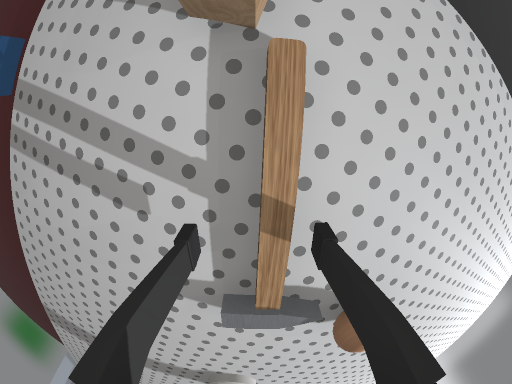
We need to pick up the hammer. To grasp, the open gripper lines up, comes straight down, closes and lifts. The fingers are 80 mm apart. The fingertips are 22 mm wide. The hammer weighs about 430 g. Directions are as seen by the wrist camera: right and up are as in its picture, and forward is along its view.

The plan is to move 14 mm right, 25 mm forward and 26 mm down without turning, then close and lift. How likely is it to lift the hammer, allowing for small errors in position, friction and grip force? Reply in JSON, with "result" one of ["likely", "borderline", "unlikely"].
{"result": "likely"}

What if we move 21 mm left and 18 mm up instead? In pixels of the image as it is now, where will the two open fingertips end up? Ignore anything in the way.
(171, 212) and (284, 212)

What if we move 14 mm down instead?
(200, 257) and (311, 256)

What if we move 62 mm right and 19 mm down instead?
(286, 265) and (382, 256)

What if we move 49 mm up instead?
(198, 168) and (313, 167)
